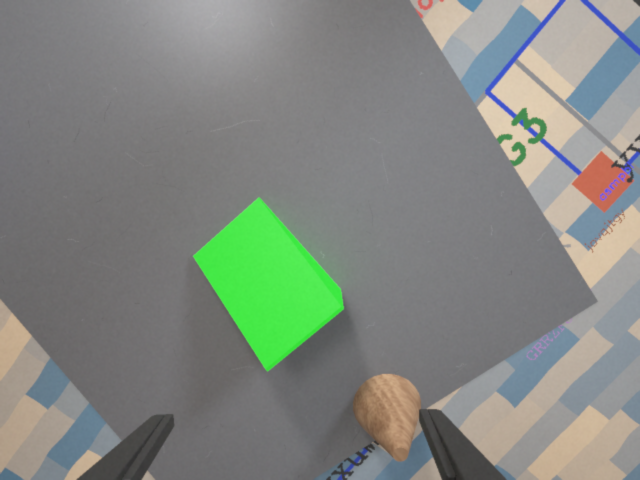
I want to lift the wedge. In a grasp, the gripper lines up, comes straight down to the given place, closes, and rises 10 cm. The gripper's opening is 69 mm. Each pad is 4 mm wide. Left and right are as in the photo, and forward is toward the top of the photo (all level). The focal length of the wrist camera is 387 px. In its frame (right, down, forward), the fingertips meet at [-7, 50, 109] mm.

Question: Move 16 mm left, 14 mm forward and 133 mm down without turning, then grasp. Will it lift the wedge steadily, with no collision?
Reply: No.

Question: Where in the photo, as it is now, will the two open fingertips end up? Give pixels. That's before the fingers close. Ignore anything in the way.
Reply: [229, 266] and [341, 263]

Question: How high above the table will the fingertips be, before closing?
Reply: 21 mm

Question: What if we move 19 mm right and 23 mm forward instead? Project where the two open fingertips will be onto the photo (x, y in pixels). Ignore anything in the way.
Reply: [240, 341] and [494, 335]

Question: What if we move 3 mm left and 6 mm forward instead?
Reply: [162, 401] and [408, 396]

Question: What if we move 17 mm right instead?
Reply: [233, 419] and [478, 415]

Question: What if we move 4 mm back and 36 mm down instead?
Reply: [211, 370] and [395, 366]
